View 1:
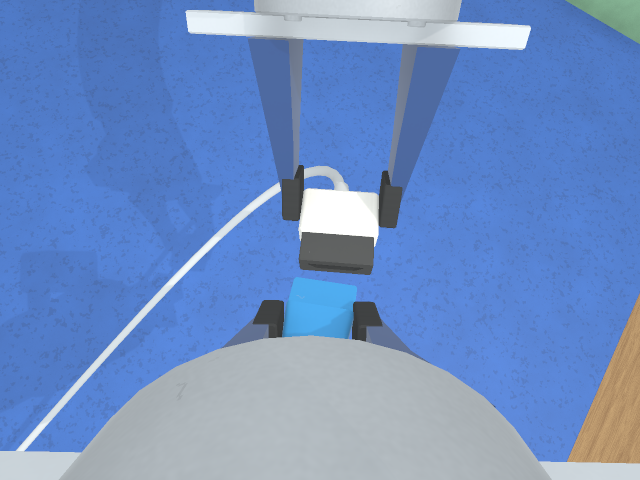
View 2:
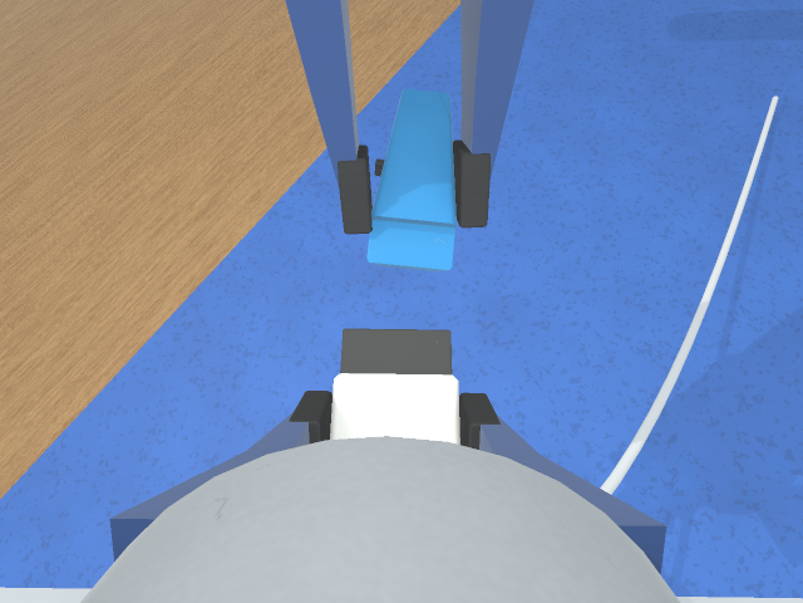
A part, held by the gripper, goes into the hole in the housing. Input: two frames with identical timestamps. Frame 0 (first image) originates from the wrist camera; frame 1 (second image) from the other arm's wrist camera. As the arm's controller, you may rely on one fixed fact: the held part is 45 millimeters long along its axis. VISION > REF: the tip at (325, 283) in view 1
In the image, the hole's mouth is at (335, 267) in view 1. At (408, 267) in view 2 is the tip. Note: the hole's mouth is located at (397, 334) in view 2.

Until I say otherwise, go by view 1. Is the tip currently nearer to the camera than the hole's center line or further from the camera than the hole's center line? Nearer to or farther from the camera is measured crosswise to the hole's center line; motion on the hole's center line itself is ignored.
Nearer
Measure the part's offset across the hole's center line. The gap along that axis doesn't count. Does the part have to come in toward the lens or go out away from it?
out
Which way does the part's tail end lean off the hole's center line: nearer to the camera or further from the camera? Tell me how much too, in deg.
Nearer, 12°
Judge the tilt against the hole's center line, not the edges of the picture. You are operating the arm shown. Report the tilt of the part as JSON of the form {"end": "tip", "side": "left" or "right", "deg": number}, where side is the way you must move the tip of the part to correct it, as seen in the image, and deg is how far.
{"end": "tip", "side": "left", "deg": 5}
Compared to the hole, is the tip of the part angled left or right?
Right.
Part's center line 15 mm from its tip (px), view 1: (317, 325)
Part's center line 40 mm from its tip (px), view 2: (424, 115)
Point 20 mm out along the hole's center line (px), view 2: (398, 265)
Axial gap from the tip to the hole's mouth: 12.6 mm
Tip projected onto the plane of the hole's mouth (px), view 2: (408, 316)
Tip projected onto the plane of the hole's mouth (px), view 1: (328, 249)
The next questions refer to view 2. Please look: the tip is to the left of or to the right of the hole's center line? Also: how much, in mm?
Right, 2.8 mm
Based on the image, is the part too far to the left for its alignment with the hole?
No
